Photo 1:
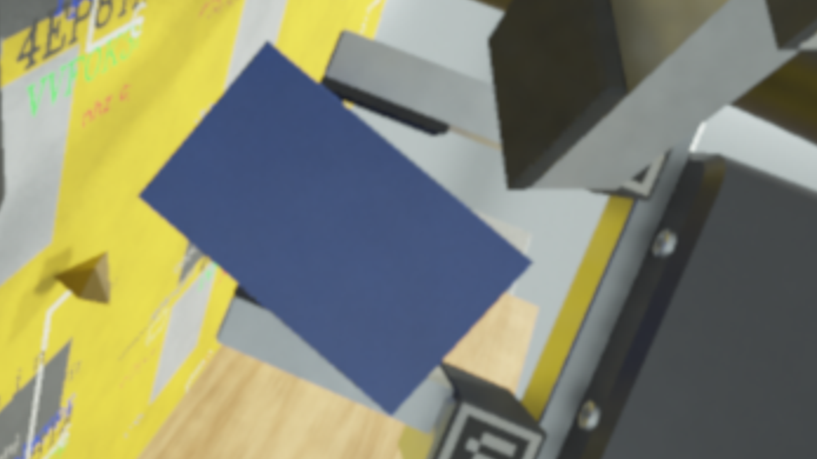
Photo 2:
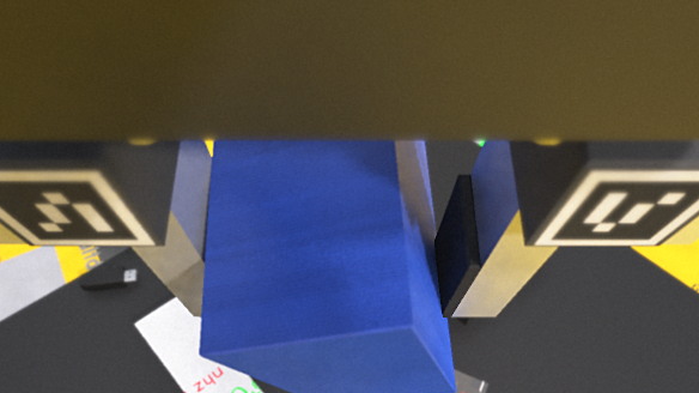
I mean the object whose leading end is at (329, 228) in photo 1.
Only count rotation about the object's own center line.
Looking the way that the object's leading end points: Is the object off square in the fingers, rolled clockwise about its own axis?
No

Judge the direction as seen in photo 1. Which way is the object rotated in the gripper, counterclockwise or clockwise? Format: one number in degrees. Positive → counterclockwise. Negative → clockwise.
-18

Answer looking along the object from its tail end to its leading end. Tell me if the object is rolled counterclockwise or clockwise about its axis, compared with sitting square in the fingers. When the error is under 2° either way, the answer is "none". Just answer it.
Counterclockwise
